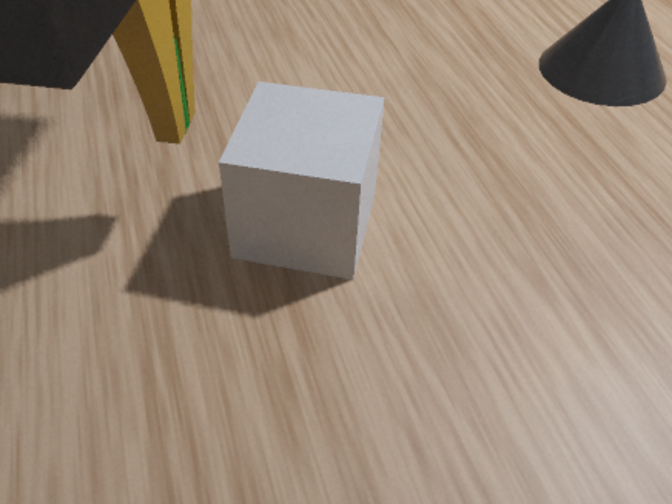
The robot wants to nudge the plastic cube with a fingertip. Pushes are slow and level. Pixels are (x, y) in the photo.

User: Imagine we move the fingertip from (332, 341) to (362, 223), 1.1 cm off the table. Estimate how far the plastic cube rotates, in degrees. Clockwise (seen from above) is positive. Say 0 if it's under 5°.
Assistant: -39
